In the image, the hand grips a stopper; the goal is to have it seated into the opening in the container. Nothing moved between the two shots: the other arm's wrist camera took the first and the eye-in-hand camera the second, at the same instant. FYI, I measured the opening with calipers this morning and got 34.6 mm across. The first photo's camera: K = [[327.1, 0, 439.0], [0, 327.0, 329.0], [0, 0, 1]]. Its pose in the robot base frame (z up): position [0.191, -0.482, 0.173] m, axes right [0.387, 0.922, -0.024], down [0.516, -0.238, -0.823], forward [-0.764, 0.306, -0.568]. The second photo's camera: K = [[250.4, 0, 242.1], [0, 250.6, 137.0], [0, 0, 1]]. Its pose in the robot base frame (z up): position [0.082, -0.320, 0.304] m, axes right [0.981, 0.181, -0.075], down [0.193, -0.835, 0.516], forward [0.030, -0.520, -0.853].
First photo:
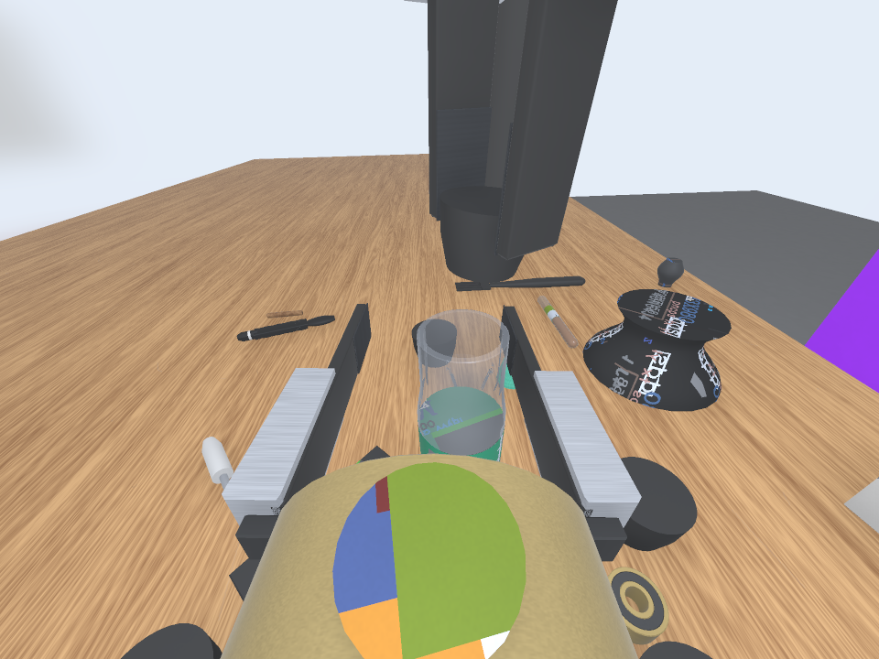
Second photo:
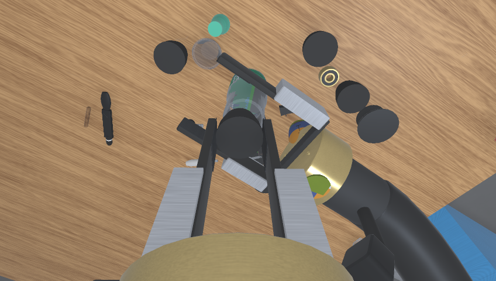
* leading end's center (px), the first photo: (480, 265)
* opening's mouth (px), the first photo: (462, 332)
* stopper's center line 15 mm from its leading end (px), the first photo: (486, 228)
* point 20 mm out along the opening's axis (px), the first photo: (463, 291)
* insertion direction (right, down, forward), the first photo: [0.02, 0.82, 0.57]
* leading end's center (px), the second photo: (239, 123)
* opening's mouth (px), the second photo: (243, 118)
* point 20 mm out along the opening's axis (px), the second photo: (242, 128)
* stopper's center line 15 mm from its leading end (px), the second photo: (239, 131)
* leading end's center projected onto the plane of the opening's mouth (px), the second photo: (242, 109)
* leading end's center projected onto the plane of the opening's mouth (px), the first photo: (477, 324)

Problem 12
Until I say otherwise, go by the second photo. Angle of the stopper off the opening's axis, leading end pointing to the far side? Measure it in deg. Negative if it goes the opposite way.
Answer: 2.9

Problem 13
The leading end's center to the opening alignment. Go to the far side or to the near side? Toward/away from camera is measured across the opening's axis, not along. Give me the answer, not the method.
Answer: far side

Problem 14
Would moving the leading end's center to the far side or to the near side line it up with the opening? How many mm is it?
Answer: 9.2 mm to the far side

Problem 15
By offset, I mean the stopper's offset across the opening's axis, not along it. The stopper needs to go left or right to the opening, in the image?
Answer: Right

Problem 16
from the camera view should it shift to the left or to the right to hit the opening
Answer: to the right

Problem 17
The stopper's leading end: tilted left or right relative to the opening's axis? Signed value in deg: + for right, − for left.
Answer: -4.3

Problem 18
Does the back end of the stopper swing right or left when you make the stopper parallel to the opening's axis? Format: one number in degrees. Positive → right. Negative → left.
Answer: -4.3

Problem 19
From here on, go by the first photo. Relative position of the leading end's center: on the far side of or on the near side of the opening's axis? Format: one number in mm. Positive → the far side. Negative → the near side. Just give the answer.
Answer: 7.0

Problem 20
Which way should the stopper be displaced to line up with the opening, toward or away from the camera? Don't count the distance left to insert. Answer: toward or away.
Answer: toward
